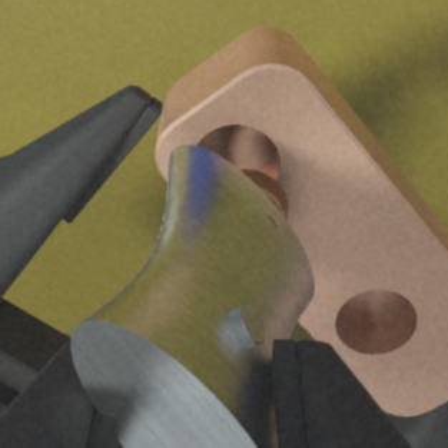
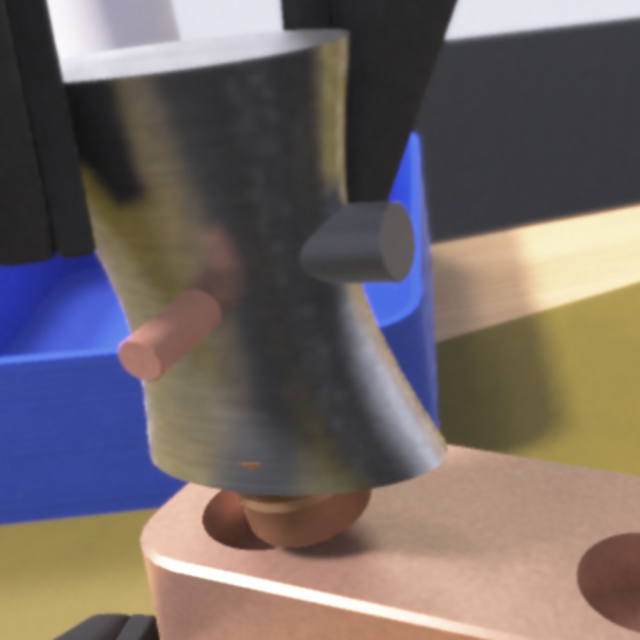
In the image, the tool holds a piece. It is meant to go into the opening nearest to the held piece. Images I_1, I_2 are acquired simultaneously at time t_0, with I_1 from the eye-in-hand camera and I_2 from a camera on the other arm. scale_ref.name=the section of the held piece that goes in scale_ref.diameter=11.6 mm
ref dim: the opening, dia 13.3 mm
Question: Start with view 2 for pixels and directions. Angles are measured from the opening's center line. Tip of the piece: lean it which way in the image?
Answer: Left

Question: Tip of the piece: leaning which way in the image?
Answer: Right

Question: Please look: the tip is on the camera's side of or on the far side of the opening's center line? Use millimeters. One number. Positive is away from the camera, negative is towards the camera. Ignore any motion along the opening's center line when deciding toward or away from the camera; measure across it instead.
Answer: -4.0

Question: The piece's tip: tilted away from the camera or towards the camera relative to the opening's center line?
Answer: Away

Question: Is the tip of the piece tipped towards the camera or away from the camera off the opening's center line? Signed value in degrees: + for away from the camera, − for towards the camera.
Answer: 3
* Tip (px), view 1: (250, 202)
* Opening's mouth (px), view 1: (235, 164)
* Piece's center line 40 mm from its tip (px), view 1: (184, 426)
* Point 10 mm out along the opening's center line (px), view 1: (236, 202)
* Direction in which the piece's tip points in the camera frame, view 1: [0.20, -0.34, 0.92]
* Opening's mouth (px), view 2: (273, 506)
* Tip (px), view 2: (313, 504)
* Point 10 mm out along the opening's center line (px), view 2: (263, 418)
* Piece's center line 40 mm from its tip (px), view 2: (160, 74)
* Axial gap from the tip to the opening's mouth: 2.3 mm
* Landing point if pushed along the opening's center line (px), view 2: (315, 524)
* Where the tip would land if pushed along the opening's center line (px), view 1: (249, 193)

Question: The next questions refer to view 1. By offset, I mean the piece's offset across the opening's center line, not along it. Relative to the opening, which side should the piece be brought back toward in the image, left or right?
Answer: Left

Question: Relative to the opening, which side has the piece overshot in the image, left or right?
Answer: Right
